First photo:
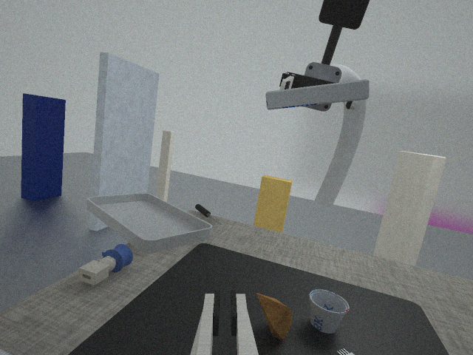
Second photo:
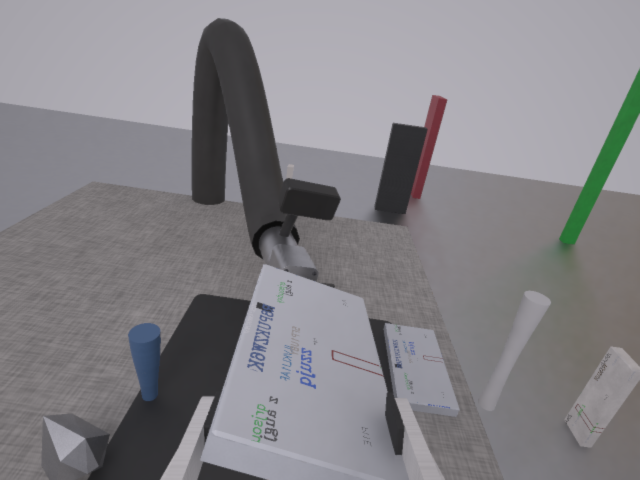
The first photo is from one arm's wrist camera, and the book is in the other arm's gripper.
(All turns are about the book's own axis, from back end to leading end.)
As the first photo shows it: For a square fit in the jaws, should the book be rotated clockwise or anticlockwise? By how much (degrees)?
Clockwise, 20 degrees
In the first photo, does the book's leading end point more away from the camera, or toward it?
Toward
